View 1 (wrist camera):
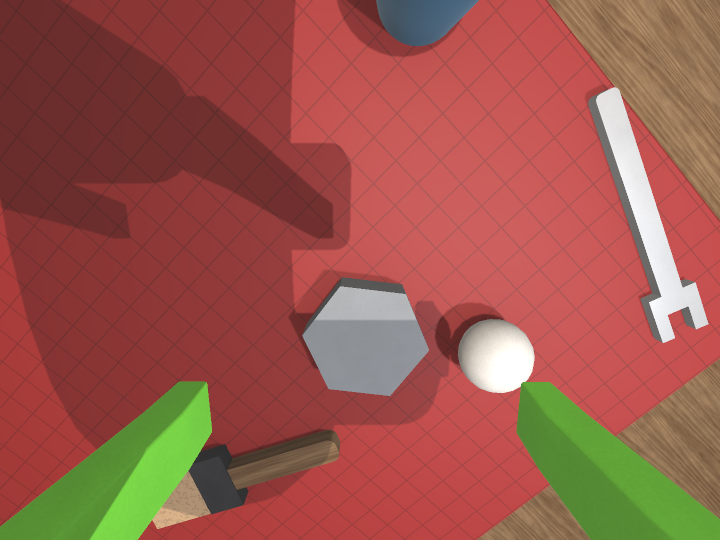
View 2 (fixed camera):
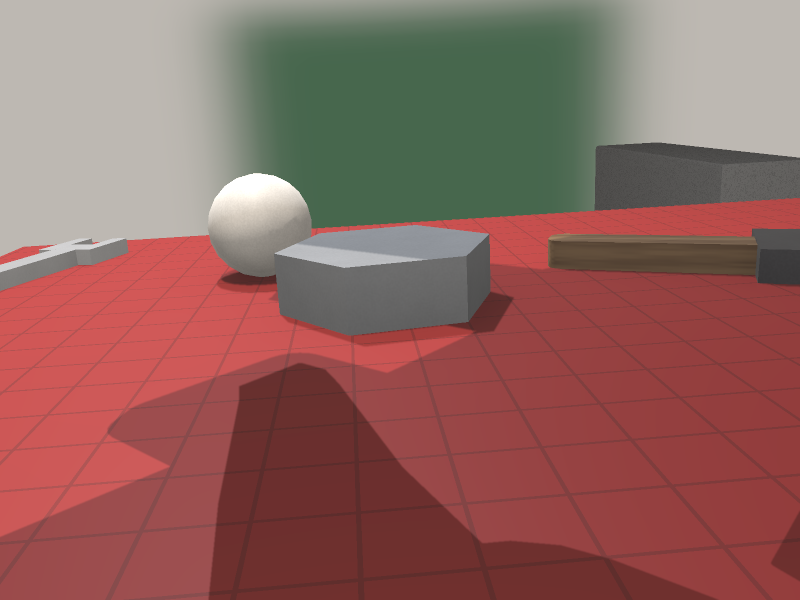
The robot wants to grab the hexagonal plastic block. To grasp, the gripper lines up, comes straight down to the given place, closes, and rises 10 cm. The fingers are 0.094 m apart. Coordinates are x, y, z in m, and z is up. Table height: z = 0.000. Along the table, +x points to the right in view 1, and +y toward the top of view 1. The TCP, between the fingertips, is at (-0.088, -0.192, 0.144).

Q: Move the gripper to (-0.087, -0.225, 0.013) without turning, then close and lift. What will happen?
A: It's held firmly, and lifts cleanly.

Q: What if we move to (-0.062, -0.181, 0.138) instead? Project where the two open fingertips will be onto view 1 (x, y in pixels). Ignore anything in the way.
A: (298, 366) and (599, 366)

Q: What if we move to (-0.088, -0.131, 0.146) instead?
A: (186, 208) and (543, 207)

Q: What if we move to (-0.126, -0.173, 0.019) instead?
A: (226, 261) and (379, 261)

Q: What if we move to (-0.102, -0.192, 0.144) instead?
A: (166, 407) and (474, 408)

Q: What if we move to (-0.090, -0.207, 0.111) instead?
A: (240, 394) and (477, 394)

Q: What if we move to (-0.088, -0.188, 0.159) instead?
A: (187, 425) and (541, 426)
